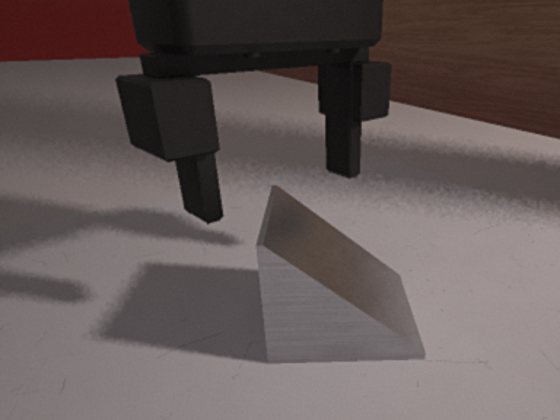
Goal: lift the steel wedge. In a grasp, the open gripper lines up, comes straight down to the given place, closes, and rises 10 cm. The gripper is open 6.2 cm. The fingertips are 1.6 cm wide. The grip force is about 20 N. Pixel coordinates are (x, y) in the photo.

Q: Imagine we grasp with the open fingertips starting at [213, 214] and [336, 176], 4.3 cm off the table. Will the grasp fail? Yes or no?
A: Yes
